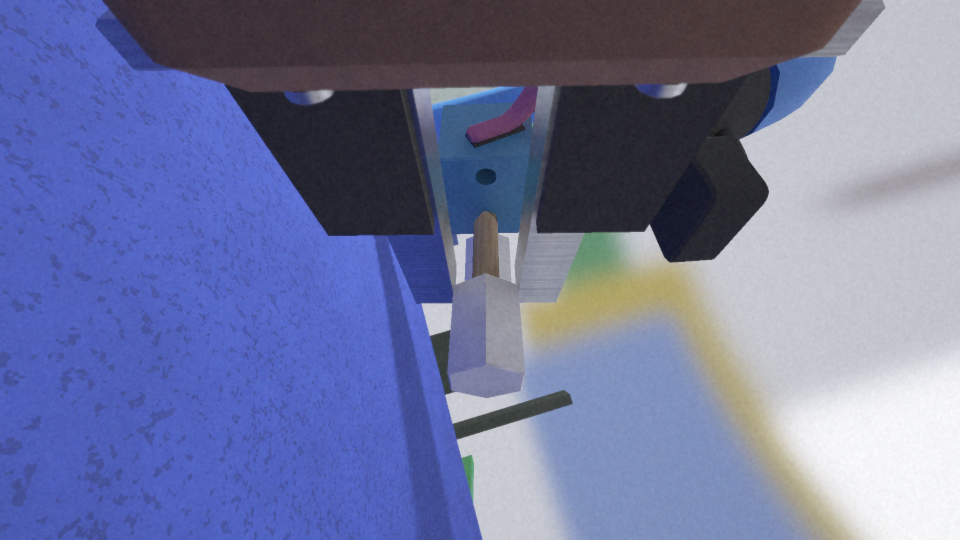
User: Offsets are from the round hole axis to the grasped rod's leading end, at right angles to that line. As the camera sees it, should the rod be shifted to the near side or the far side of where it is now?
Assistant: the far side

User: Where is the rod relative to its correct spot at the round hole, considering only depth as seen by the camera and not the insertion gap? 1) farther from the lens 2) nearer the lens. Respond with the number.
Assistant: 2

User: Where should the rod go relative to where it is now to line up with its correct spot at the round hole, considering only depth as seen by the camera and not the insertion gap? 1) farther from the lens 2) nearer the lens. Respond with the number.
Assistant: 1

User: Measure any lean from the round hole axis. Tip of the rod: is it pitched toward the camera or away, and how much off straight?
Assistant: Away, 7°

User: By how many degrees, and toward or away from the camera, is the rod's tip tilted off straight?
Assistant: 7 degrees, away from the camera.

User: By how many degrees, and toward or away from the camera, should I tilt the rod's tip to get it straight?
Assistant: 7 degrees, toward the camera.
